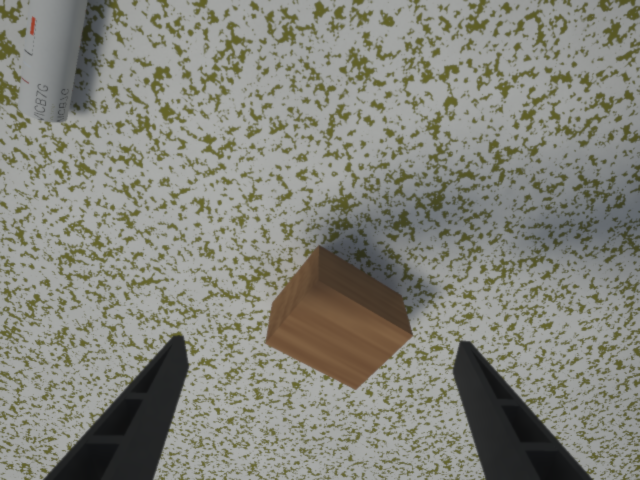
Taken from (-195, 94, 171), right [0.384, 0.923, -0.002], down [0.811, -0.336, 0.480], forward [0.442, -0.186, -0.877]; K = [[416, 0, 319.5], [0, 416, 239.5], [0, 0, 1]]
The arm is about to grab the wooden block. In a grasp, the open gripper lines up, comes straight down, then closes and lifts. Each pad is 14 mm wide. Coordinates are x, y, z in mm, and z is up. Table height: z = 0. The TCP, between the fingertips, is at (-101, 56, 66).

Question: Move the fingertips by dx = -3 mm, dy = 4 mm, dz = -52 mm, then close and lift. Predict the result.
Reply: It slips out as the fingers close.
